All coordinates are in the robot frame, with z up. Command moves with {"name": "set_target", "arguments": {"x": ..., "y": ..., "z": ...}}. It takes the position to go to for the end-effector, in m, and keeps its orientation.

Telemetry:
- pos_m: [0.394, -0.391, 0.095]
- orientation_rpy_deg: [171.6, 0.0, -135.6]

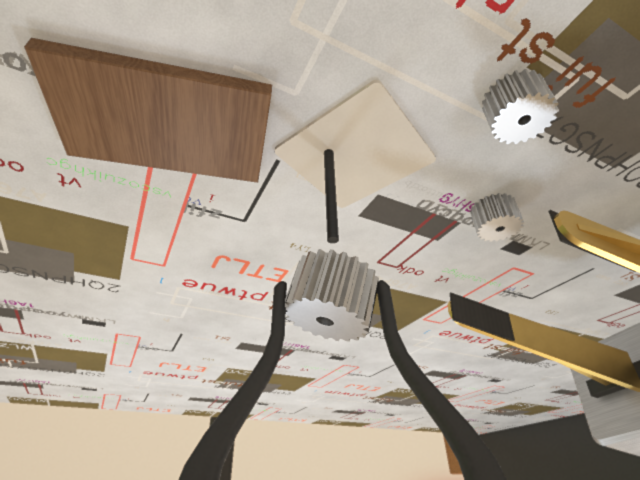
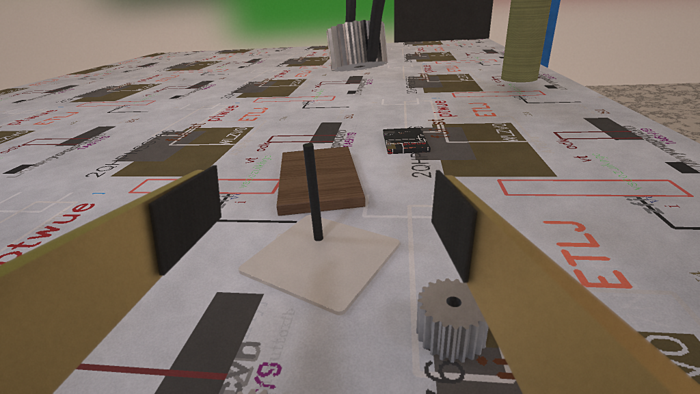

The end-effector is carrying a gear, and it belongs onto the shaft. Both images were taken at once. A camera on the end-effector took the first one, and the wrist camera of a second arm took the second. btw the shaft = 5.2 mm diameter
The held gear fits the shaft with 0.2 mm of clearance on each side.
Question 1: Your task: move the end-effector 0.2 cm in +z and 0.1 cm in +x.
{"name": "set_target", "arguments": {"x": 0.395, "y": -0.391, "z": 0.097}}
